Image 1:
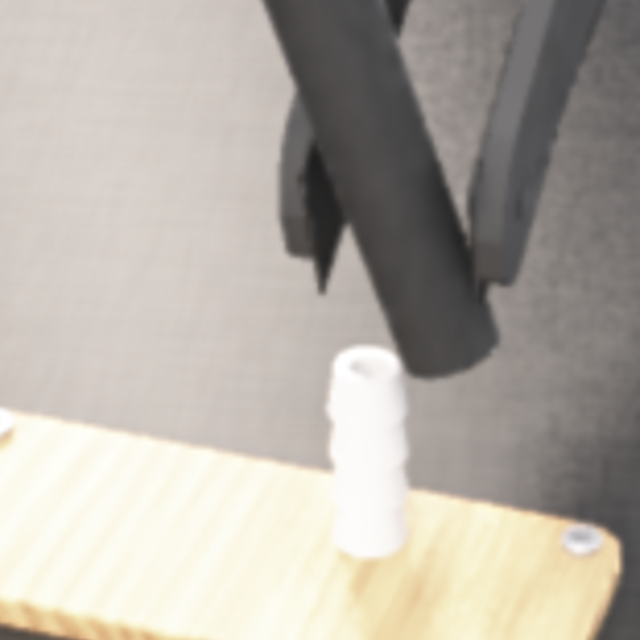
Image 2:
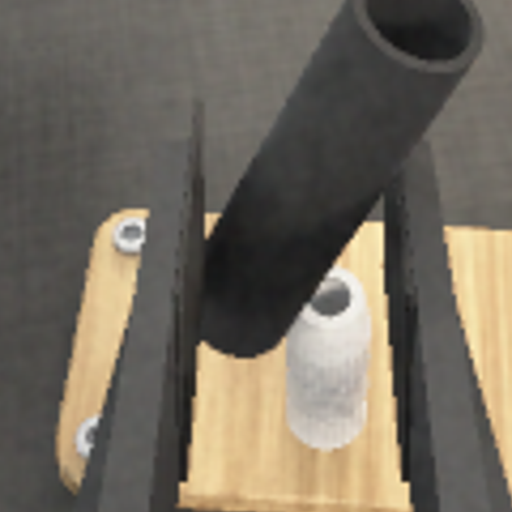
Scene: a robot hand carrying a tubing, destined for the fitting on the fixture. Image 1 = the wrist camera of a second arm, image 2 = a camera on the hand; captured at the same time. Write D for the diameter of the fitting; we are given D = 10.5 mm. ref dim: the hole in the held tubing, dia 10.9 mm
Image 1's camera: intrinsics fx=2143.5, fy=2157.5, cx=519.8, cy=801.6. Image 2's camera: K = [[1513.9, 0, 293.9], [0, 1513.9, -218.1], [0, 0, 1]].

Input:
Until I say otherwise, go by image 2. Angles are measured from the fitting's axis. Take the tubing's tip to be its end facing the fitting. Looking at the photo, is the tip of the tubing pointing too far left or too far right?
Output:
It's pointing too far left.
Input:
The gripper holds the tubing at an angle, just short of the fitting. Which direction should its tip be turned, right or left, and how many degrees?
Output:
Right, 20 degrees
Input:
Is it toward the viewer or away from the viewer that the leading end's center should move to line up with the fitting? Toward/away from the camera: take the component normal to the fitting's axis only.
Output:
away
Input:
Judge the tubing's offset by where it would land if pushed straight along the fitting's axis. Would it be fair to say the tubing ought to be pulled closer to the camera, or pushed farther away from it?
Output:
pushed
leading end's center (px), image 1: [452, 352]
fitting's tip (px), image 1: [367, 366]
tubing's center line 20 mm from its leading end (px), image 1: [400, 211]
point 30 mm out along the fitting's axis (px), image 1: [362, 149]
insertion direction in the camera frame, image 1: [-0.03, 0.72, 0.69]
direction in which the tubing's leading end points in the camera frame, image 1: [0.30, 0.74, 0.60]
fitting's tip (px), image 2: [329, 296]
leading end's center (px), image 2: [235, 304]
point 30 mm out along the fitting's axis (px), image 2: [333, 139]
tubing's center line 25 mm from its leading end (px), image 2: [311, 184]
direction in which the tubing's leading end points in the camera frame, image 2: [-0.34, 0.71, 0.62]
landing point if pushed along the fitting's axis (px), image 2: [236, 314]
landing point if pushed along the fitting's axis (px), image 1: [452, 367]
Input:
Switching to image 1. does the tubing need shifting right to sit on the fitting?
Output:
no
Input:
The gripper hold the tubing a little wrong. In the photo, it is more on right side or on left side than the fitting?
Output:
Right side
